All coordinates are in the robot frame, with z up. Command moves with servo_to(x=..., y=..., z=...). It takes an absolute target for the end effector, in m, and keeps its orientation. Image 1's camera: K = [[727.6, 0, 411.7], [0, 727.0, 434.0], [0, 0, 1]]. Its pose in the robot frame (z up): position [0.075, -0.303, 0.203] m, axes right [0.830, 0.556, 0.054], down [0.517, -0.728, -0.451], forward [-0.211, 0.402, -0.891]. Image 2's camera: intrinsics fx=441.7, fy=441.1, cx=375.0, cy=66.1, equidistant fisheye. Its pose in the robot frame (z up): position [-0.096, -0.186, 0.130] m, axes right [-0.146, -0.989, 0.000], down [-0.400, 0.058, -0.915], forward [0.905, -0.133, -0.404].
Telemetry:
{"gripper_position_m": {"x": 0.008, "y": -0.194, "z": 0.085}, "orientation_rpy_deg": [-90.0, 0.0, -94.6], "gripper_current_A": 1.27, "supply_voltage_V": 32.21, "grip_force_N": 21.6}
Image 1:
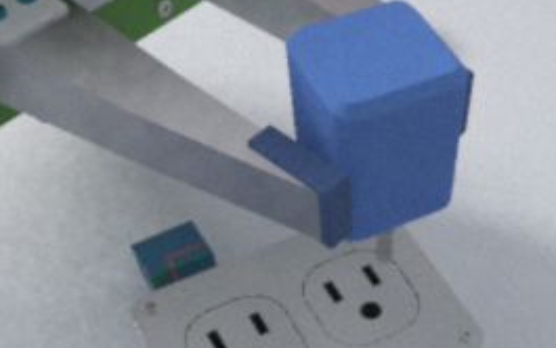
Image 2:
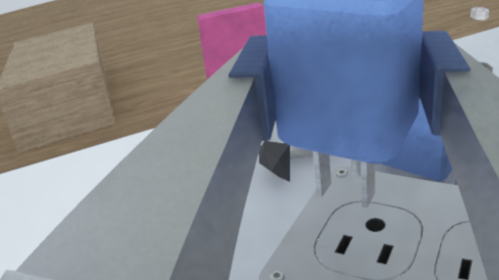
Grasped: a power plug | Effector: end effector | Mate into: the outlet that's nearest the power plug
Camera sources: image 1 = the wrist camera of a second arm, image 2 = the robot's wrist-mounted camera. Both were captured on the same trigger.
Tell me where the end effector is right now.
{"x": 0.008, "y": -0.194, "z": 0.085}

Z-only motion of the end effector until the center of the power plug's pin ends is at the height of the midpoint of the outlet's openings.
servo_to(x=0.008, y=-0.194, z=0.065)
